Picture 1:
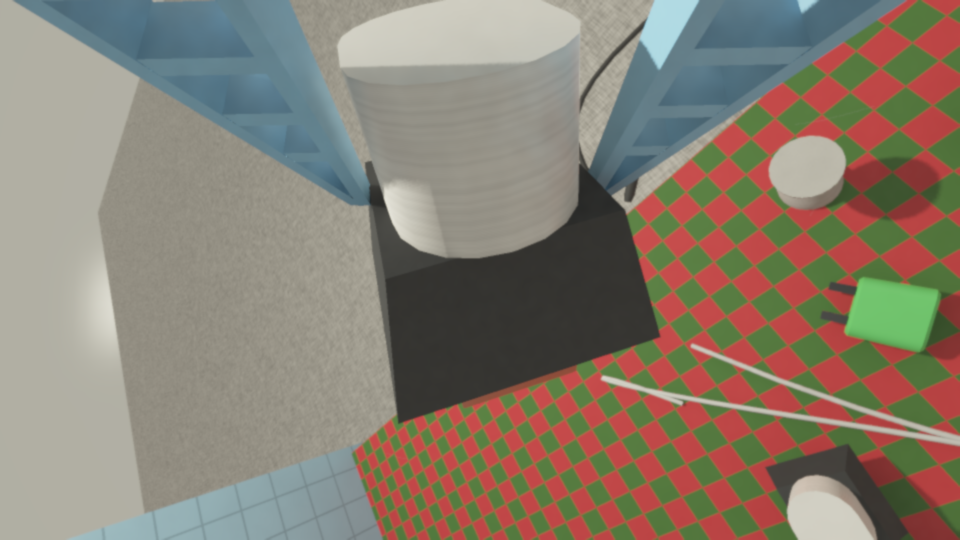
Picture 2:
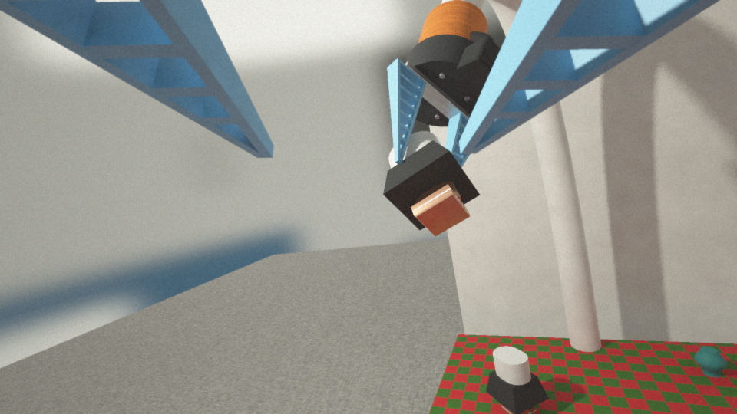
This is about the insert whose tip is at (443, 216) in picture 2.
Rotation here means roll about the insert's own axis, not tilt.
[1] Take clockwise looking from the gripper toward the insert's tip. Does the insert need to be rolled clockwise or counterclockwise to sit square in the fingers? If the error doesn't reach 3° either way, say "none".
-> clockwise

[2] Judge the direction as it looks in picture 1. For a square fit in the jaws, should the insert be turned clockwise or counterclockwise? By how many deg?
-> 15° clockwise

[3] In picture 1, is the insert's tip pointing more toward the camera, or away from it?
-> away

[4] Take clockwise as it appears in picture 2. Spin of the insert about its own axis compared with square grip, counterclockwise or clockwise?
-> clockwise
